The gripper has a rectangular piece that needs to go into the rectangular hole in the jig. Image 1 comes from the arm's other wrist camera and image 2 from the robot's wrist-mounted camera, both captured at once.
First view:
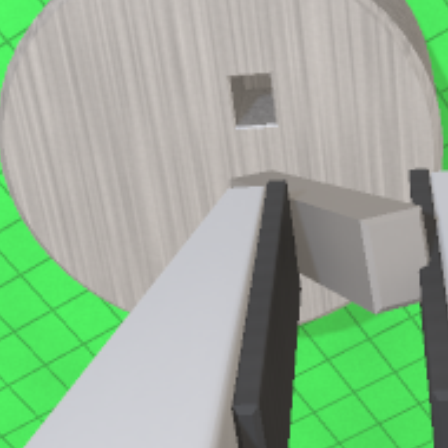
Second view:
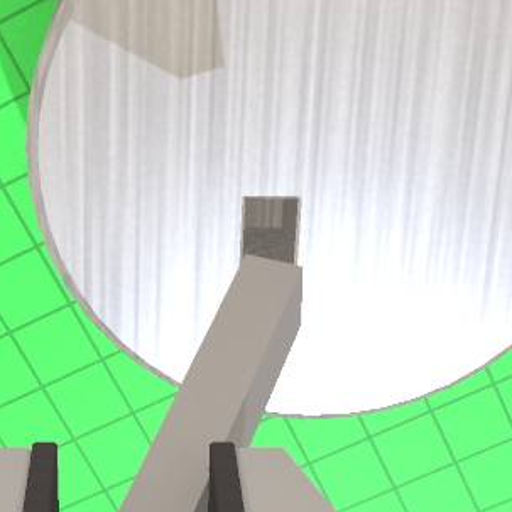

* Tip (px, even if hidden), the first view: (254, 204)
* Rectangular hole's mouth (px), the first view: (252, 101)
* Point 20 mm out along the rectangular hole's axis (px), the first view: (239, 164)
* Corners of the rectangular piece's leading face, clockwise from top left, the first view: (232, 181), (267, 174), (276, 227), (241, 234)
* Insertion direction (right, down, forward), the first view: [0.00, -0.38, 0.92]
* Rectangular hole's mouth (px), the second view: (270, 233)
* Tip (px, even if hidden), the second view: (275, 286)
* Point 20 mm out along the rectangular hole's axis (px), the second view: (289, 298)
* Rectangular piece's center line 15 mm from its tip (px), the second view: (226, 394)
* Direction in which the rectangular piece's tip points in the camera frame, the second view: [0.38, -0.67, 0.64]
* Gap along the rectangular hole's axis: 25.0 mm
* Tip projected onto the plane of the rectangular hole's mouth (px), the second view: (253, 206)
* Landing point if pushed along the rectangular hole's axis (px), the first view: (269, 120)
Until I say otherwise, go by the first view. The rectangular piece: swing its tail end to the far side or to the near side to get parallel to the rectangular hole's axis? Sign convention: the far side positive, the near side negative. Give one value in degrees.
29.0
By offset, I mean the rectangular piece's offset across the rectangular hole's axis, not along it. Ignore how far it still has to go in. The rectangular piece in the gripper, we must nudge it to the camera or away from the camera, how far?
To the camera, 2.7 mm.
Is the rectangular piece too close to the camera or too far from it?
Too far
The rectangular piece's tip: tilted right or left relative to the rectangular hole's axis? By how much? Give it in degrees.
14.7° left
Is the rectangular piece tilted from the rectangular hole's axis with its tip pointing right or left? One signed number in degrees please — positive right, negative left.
-14.7
